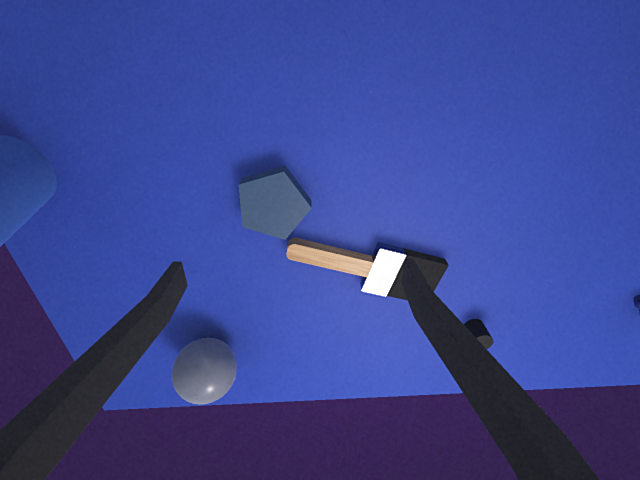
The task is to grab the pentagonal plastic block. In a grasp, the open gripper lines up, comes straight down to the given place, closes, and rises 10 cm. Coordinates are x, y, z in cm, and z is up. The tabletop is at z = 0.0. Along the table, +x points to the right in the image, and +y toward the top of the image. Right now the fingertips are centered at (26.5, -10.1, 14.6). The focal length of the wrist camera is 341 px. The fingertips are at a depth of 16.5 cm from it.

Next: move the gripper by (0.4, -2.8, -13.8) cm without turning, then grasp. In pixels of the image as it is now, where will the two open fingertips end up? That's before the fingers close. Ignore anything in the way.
(247, 207) and (367, 205)

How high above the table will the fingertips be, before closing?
0.8 cm

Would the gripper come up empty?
Yes

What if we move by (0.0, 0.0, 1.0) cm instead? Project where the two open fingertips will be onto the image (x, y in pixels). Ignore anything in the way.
(177, 287) and (407, 284)

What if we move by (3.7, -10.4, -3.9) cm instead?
(280, 357) and (423, 355)

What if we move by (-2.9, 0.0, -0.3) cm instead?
(127, 270) and (342, 268)

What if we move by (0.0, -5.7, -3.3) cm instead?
(218, 316) and (380, 314)

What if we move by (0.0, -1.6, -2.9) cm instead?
(206, 267) and (388, 265)

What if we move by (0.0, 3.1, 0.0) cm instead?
(170, 215) and (411, 213)

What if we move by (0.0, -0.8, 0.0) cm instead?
(189, 287) and (401, 285)
